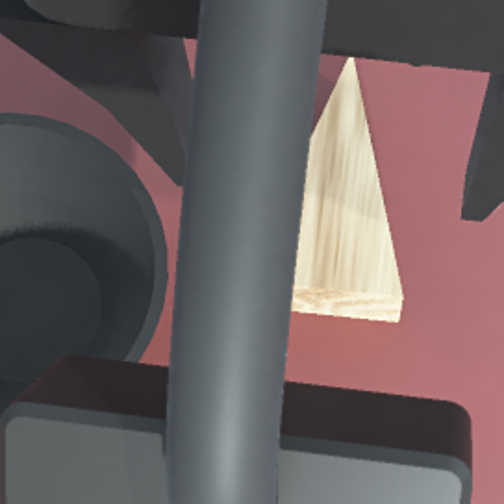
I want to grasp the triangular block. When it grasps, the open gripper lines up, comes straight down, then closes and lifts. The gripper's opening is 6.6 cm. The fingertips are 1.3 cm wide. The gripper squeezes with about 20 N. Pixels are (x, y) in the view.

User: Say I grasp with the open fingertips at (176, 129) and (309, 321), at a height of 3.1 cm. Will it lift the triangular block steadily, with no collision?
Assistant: No.
